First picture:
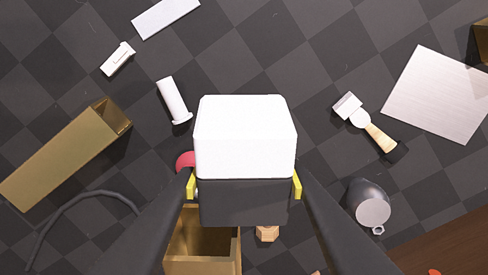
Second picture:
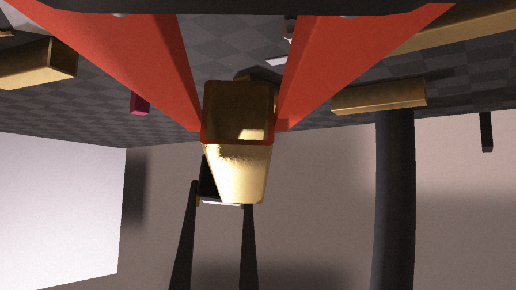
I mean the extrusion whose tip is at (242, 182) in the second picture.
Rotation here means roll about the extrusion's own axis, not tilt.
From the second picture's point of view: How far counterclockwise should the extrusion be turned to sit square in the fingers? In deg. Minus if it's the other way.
3
